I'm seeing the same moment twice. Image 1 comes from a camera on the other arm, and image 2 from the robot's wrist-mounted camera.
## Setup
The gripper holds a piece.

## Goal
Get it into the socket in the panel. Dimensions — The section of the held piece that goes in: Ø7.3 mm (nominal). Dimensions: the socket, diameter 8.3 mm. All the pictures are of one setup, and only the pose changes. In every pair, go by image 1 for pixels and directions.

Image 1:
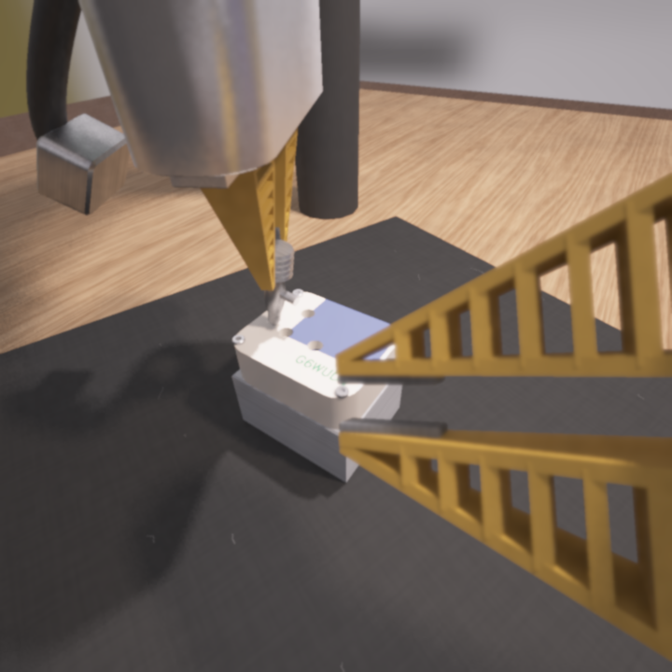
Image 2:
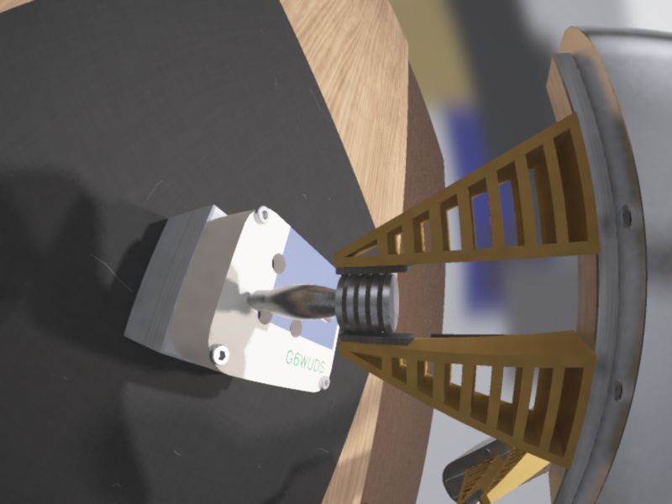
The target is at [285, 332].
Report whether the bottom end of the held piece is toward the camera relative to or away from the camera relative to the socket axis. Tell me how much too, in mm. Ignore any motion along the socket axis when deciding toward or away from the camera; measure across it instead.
away, 8 mm
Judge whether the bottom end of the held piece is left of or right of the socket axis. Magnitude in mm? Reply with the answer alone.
left, 6 mm

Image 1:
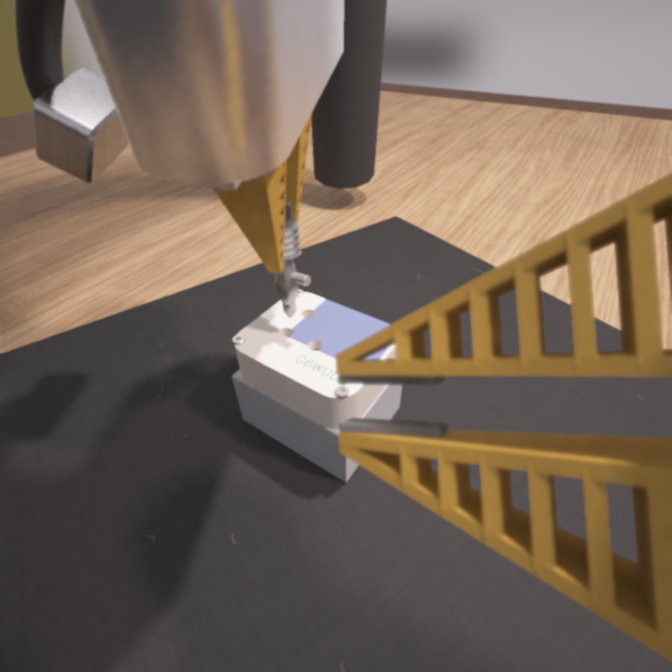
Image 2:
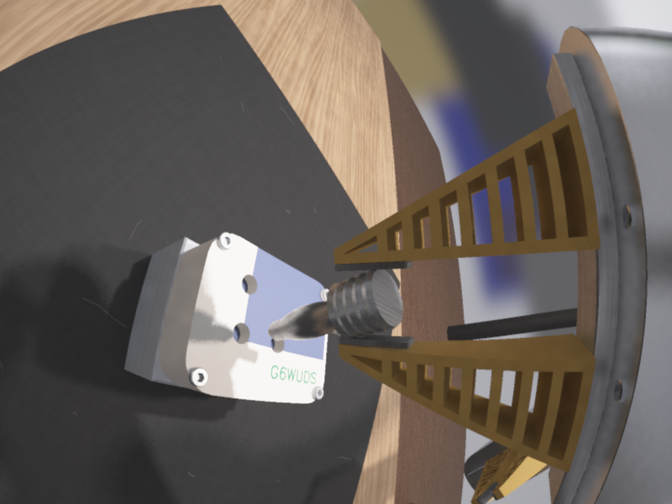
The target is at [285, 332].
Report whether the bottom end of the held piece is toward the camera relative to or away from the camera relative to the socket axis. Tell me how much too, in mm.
toward, 2 mm
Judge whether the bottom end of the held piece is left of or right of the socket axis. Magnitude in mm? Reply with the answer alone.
right, 4 mm

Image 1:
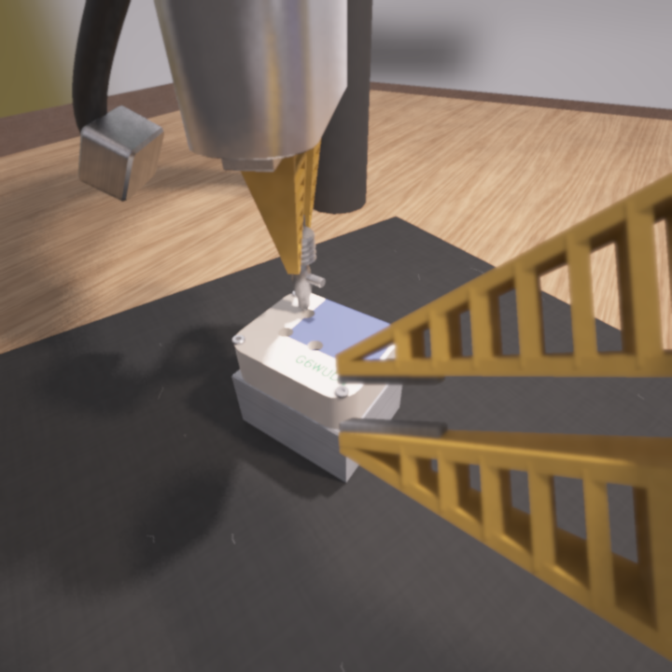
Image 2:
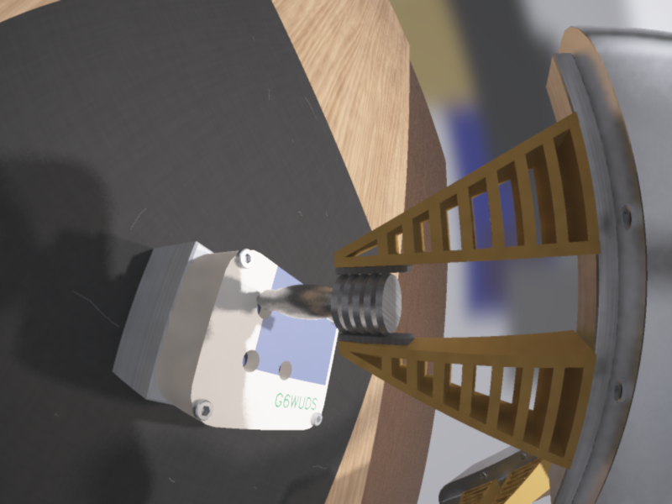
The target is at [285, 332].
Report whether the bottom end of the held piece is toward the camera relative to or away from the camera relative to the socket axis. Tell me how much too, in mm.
away, 19 mm
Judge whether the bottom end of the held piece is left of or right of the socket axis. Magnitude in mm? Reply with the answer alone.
right, 12 mm

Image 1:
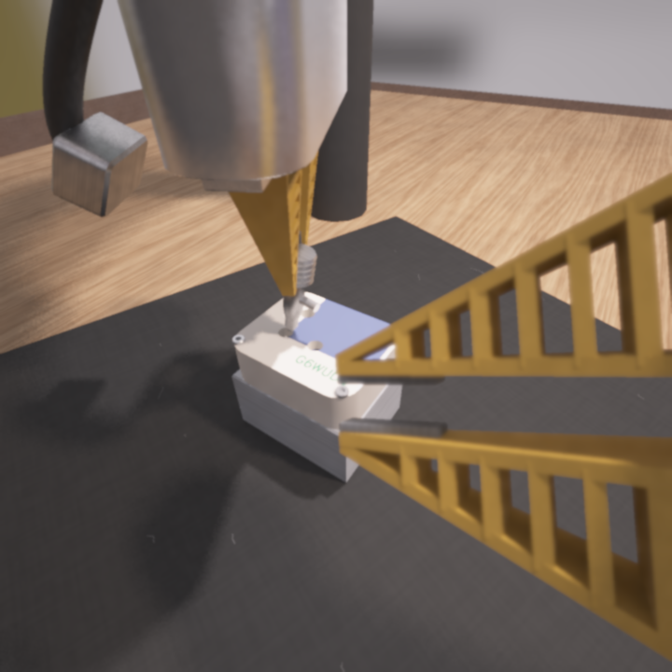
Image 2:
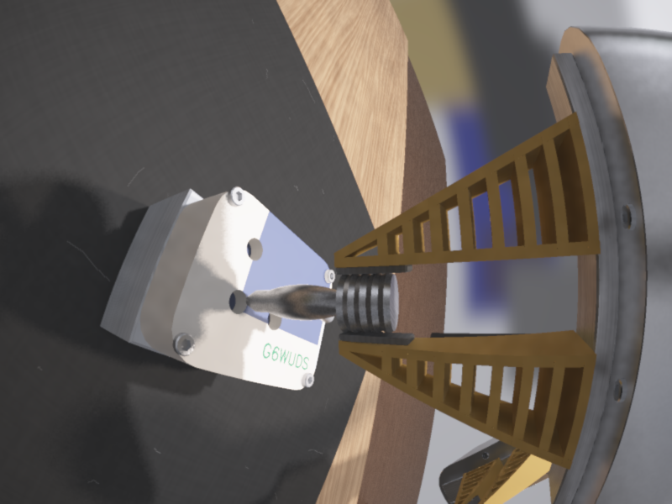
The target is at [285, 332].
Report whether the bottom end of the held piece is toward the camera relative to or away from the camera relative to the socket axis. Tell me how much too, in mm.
toward, 1 mm
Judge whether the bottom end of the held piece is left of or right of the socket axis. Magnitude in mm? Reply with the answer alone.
right, 3 mm

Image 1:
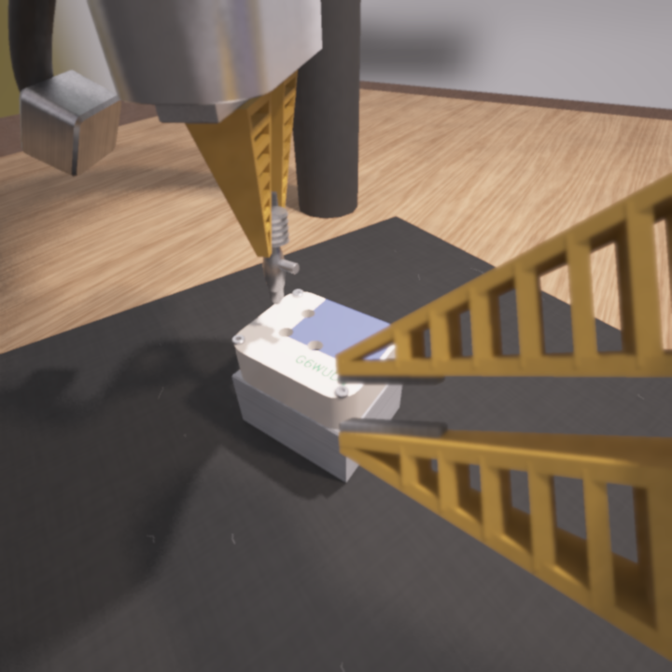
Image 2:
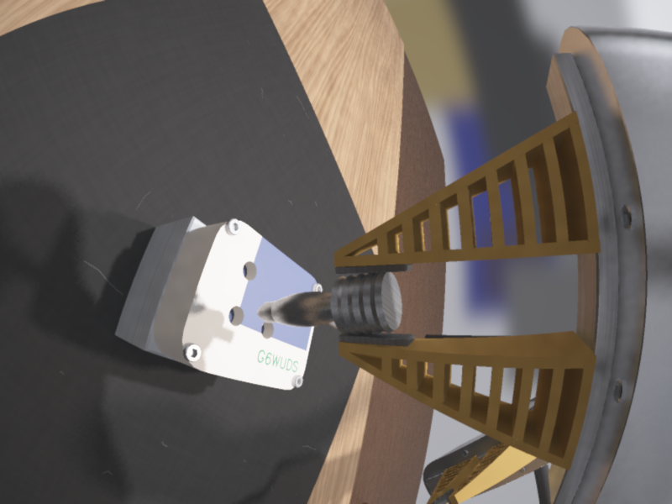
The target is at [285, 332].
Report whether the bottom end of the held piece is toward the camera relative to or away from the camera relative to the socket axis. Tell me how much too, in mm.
away, 4 mm
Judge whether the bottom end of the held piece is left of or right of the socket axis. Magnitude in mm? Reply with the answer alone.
left, 2 mm

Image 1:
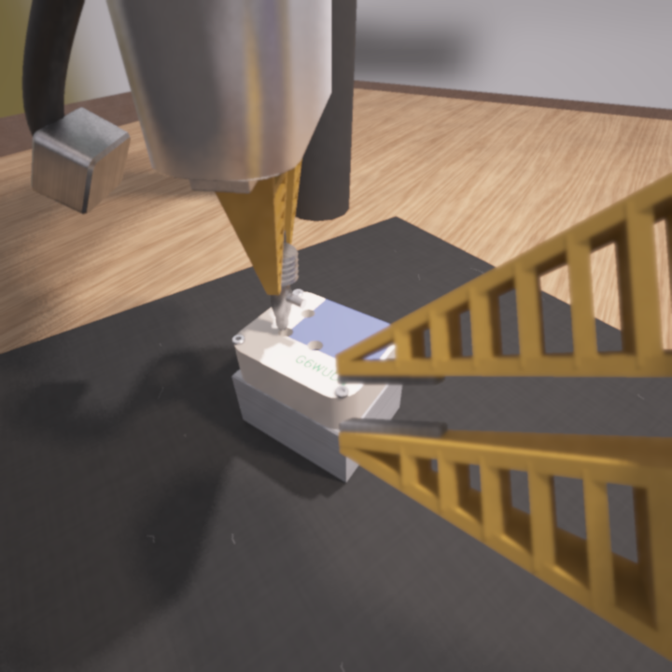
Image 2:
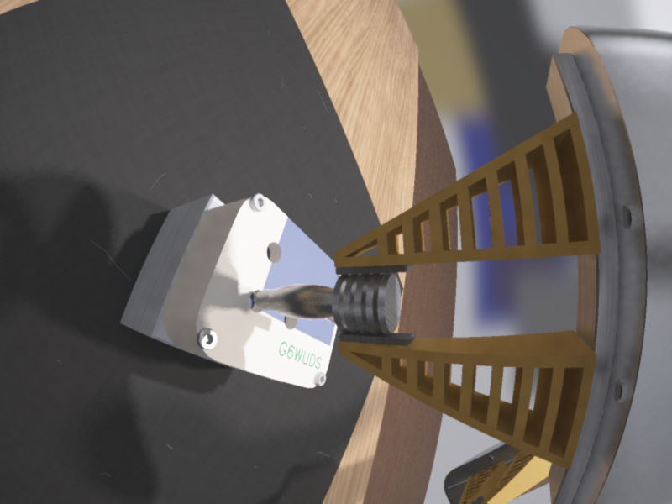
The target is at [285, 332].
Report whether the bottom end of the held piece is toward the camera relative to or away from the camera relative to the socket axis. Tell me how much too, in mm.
away, 1 mm
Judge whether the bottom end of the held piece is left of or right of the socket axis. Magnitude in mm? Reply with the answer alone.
left, 2 mm
